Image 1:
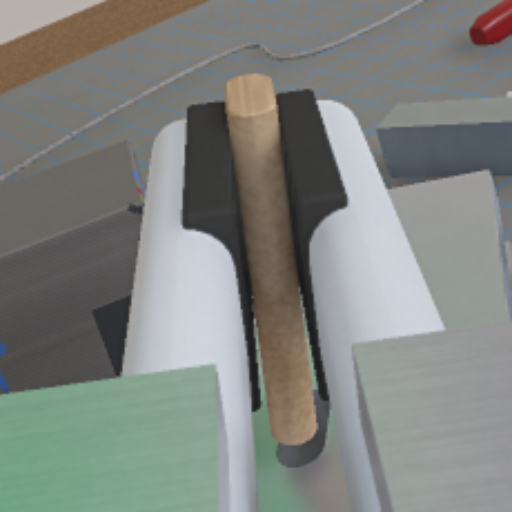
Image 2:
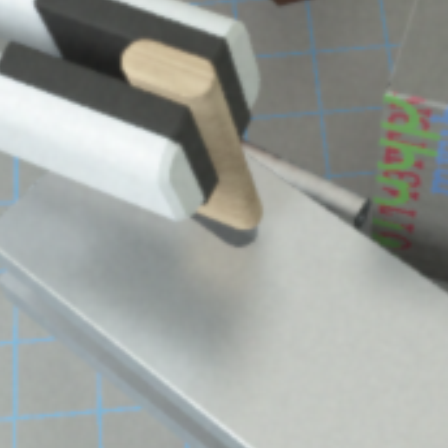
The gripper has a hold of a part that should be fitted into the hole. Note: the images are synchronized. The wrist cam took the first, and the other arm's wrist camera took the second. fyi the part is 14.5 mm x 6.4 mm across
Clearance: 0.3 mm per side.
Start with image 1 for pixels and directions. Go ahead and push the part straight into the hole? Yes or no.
No. Tilt the part's top 10 deg left and 4 deg to the far side, pivoting on its tip. Turn it 14 deg clockwise, as seen from its top. Shift the part 0.9 mm right and 0.5 mm to the near side. Then slide it straight in.
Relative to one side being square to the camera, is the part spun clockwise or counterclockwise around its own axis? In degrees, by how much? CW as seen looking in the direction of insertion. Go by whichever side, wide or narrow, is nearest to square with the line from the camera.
0 deg
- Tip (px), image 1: (291, 409)
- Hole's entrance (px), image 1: (304, 426)
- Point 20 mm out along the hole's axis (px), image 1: (262, 303)
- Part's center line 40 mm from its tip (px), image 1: (256, 148)
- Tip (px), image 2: (225, 205)
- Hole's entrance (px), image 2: (221, 217)
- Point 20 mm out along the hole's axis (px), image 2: (215, 153)
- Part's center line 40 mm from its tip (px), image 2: (179, 94)
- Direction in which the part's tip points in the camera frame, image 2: [0.16, 0.32, 0.93]
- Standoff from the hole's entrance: 2.9 mm
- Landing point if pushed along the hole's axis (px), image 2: (226, 214)
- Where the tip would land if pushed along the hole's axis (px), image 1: (297, 426)
